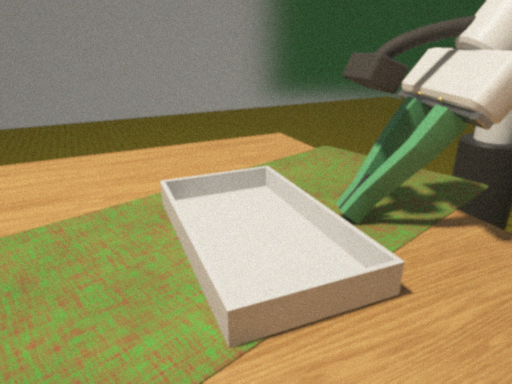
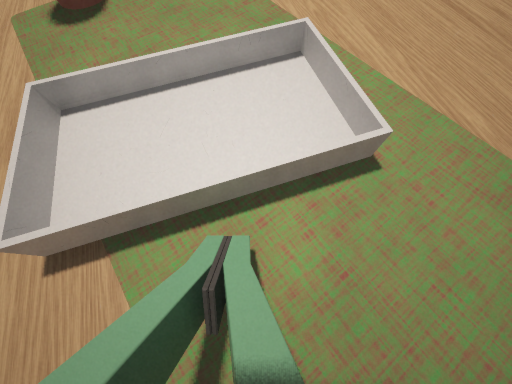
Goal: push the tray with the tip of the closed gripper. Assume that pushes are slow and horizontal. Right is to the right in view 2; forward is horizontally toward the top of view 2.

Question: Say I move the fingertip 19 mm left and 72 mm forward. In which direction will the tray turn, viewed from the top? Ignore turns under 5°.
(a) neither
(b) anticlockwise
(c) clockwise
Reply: a

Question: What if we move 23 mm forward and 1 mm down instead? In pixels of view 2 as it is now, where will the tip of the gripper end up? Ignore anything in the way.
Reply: [231, 211]

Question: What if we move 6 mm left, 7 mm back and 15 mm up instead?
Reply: [209, 262]
